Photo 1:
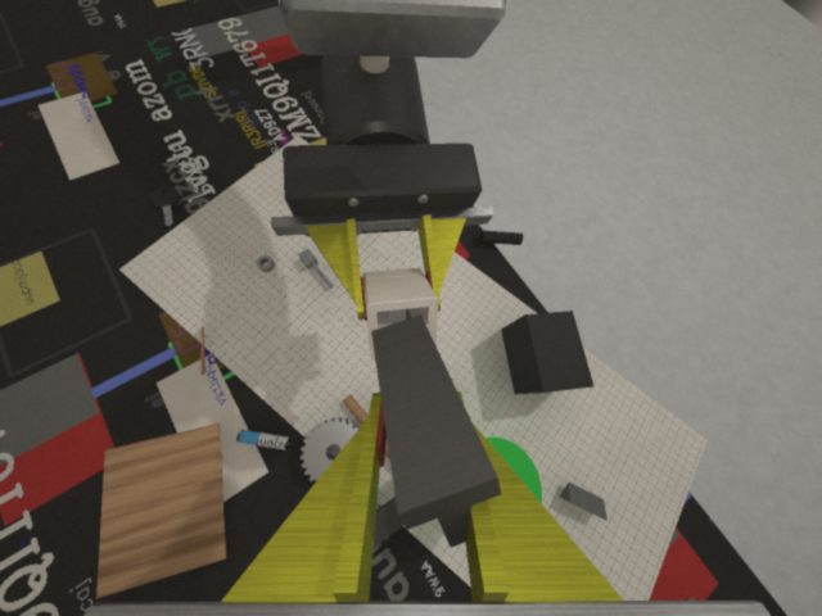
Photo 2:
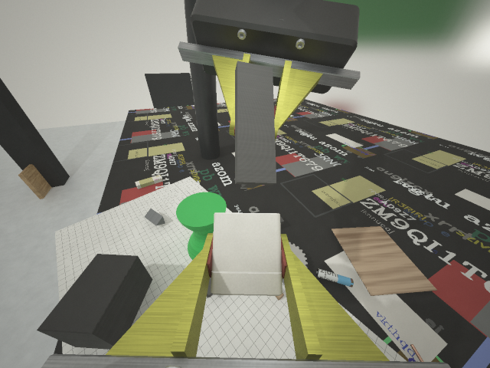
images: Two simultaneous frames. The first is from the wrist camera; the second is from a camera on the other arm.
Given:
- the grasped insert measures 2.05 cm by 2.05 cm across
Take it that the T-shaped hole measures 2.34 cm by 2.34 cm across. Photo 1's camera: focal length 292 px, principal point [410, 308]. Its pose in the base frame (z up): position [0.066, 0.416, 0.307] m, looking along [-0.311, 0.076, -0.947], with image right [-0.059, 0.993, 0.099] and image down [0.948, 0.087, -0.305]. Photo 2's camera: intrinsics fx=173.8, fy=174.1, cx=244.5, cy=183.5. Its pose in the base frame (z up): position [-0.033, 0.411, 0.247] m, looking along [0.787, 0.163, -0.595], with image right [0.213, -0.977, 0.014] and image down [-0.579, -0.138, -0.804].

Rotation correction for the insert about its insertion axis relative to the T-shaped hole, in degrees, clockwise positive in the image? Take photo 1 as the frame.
+14

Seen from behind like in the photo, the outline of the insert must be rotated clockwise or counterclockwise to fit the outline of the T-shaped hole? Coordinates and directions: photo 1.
clockwise

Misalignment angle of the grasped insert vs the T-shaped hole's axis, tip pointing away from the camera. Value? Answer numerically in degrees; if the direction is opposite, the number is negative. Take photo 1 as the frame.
2

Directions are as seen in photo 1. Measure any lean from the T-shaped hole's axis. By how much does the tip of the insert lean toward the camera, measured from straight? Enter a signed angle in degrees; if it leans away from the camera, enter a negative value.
-2°

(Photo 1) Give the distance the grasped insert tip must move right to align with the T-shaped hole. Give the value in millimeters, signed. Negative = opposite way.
1.6

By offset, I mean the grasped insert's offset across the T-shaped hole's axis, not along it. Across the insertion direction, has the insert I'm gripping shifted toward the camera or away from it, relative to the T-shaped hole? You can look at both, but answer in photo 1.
It has shifted toward the camera.
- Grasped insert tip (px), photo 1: [403, 343]
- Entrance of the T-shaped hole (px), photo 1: [403, 330]
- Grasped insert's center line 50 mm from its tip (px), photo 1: [436, 450]
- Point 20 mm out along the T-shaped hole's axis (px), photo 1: [411, 358]
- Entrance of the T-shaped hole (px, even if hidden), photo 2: [247, 213]
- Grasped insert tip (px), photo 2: [251, 185]
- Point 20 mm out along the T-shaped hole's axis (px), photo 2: [247, 179]
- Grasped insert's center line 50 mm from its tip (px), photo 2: [250, 102]
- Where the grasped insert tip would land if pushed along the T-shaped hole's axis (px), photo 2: [251, 213]
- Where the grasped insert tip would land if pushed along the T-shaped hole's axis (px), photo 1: [397, 322]

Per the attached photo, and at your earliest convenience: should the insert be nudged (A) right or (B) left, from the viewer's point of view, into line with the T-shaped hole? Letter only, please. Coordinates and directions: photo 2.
B

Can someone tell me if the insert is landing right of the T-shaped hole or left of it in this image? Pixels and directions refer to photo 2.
It's landing right of it.

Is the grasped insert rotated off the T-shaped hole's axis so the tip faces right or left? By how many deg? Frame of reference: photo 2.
Right, 1 degree

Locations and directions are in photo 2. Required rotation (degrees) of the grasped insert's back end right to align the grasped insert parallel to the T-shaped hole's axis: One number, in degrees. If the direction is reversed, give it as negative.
1
